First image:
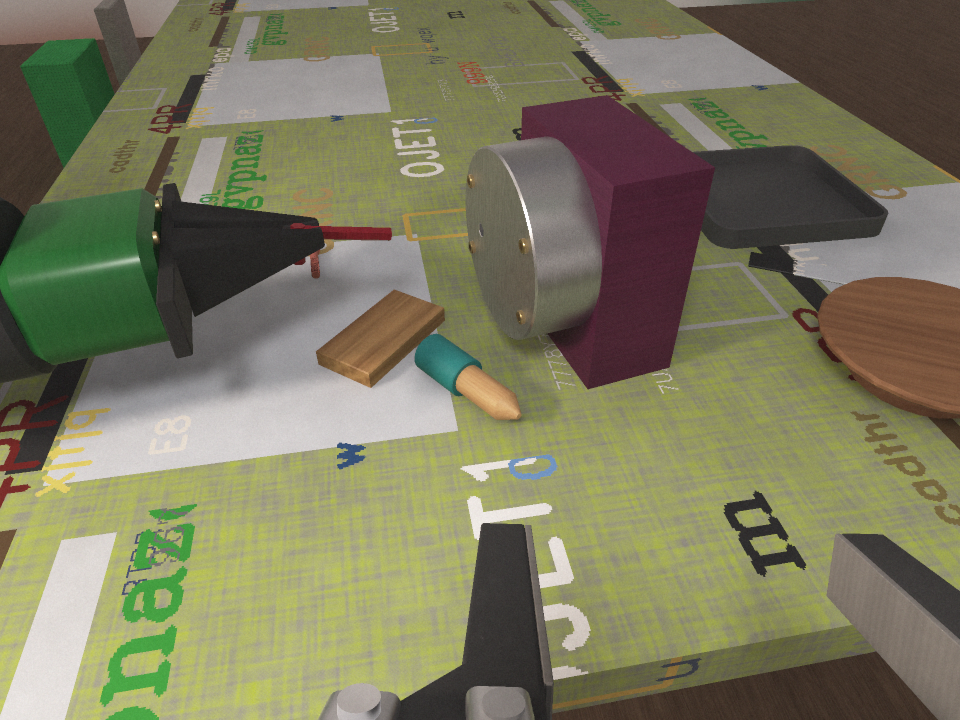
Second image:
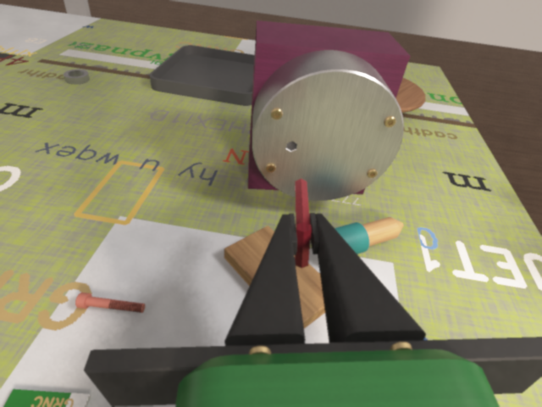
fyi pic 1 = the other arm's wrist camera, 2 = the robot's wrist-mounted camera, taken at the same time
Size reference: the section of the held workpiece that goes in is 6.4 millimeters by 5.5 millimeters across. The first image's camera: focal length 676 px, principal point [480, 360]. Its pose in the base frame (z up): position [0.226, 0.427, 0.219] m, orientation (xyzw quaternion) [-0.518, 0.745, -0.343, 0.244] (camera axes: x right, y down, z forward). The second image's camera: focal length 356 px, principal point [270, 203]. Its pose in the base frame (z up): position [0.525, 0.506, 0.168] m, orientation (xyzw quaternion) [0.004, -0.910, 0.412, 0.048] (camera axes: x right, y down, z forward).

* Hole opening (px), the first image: [480, 230]
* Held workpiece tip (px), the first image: [390, 234]
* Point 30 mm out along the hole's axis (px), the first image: [420, 241]
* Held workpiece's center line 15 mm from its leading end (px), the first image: [357, 233]
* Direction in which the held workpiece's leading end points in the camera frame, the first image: [0.95, -0.03, 0.30]
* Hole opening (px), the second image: [291, 146]
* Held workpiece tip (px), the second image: [300, 183]
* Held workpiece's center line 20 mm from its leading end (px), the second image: [301, 205]
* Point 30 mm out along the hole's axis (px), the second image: [296, 177]
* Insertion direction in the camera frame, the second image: [-0.03, -0.66, 0.75]
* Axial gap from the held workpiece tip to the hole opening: 43.9 mm
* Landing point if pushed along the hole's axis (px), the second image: [293, 136]
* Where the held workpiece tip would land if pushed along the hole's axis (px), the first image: [480, 217]
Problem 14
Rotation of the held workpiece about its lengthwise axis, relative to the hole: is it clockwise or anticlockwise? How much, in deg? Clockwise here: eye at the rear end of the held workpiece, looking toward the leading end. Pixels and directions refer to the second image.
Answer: 5.0° anticlockwise
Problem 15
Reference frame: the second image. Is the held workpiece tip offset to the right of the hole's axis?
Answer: Yes
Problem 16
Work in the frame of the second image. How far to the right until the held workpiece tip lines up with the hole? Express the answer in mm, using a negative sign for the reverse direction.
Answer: -1.9
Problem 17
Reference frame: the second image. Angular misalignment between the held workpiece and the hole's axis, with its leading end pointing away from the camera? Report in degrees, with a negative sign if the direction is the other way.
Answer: +11.1
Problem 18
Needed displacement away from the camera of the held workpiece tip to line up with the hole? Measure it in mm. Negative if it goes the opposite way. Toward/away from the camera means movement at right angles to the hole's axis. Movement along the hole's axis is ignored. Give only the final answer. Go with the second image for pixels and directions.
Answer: +6.5
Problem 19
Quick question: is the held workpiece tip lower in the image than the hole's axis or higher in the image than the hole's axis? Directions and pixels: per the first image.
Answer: Higher
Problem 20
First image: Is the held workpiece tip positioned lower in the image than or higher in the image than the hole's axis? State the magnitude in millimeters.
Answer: 5.7 mm higher
